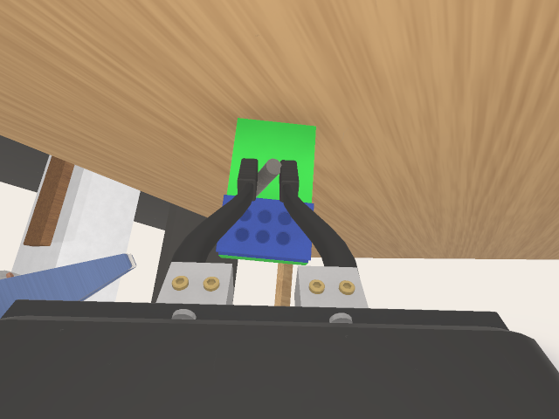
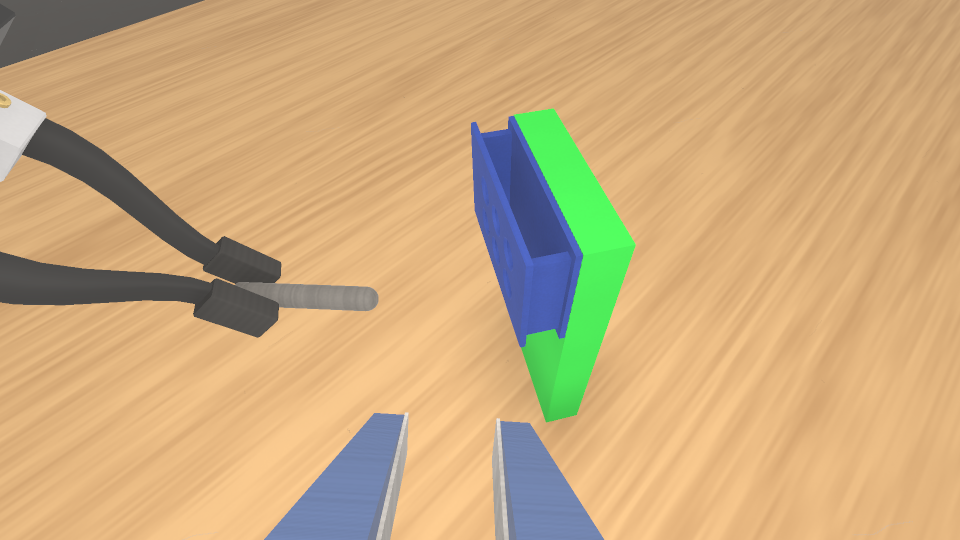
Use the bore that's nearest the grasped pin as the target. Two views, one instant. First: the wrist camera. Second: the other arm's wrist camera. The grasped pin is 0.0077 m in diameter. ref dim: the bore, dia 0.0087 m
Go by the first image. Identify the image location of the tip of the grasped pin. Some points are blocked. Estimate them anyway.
(245, 198)
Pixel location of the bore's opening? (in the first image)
(244, 214)
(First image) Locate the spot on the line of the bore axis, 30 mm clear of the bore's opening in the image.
(241, 201)
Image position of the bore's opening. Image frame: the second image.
(507, 283)
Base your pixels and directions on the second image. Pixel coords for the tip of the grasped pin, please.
(377, 299)
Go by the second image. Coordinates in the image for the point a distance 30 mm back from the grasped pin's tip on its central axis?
(287, 295)
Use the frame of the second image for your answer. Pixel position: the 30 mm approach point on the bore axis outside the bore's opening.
(414, 302)
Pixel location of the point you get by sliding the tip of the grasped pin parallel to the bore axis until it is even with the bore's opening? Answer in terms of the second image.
(504, 273)
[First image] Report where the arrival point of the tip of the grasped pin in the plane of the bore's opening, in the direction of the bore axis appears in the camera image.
(248, 216)
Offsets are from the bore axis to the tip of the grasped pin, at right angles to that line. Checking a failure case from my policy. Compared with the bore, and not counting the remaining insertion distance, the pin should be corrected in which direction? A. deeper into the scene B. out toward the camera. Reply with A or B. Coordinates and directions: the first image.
A
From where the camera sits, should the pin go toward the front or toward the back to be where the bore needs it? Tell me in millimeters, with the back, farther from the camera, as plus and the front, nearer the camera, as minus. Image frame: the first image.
+2 mm
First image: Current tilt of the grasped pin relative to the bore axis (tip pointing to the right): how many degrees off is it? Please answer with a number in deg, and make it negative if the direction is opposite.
-18.8
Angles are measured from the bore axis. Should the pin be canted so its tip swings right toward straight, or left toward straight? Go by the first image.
Right
